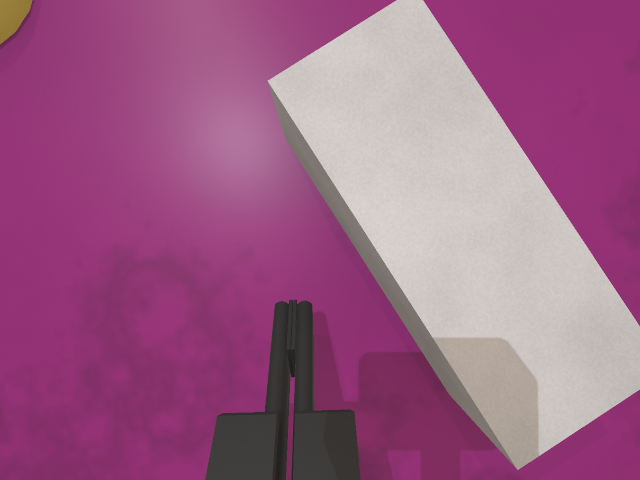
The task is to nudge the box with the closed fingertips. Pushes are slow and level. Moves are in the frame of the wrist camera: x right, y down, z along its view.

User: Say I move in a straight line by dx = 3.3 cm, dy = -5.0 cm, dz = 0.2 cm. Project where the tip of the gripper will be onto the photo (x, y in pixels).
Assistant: (383, 182)

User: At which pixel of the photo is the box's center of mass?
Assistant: (435, 229)

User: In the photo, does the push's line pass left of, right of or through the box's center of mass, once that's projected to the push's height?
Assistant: Left of it

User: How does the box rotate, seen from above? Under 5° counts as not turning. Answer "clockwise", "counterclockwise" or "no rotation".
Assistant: clockwise
